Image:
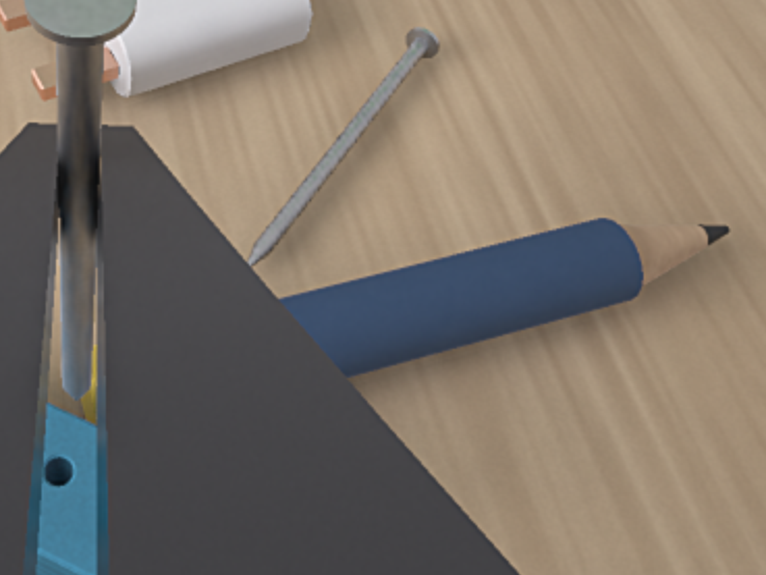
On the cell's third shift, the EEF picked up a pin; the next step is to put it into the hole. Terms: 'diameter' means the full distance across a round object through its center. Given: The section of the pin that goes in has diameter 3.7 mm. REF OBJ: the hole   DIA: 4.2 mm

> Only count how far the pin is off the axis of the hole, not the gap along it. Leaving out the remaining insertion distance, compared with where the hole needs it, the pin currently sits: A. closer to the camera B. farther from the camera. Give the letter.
B
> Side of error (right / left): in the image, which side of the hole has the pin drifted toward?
Right
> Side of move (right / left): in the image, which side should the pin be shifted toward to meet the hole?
Left
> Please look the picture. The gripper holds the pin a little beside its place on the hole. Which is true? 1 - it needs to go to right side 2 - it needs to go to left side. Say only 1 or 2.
2
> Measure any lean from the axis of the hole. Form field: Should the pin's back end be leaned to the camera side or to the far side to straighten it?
The back end should be leaned 4° to the far side.
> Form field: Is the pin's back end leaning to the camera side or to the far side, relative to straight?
The back end leans 4° to the camera side.
